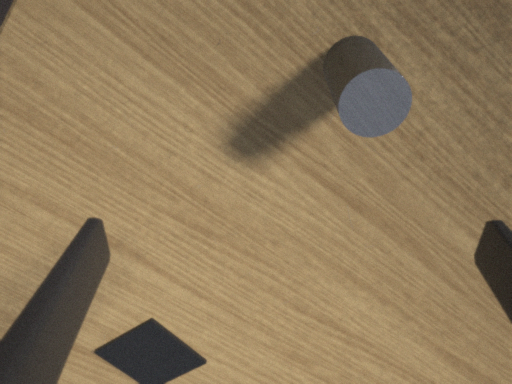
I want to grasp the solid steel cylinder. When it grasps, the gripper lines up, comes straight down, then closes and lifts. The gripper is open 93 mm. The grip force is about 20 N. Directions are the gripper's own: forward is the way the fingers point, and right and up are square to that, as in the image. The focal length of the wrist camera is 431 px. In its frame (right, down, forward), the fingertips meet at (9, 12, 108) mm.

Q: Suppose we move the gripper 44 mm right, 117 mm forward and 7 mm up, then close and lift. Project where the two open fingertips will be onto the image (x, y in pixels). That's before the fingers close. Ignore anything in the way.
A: (271, 68) and (471, 68)

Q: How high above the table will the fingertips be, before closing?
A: 31 mm

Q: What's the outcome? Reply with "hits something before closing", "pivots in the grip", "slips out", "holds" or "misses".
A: holds

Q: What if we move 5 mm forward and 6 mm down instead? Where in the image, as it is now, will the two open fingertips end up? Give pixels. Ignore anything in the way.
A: (116, 242) and (464, 244)

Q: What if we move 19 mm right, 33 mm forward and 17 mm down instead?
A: (202, 214) and (479, 216)

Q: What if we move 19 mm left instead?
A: (31, 236) and (403, 238)
